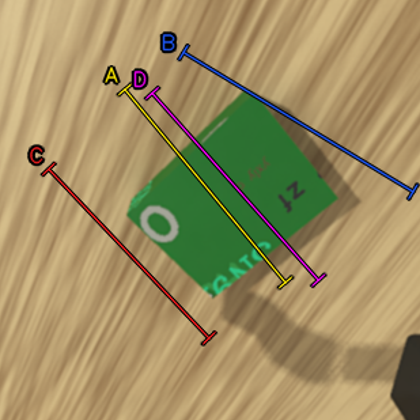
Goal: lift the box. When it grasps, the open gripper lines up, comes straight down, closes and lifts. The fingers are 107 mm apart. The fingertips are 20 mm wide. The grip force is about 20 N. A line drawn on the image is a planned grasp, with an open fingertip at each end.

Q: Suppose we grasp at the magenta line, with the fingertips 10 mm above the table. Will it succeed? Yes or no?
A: Yes
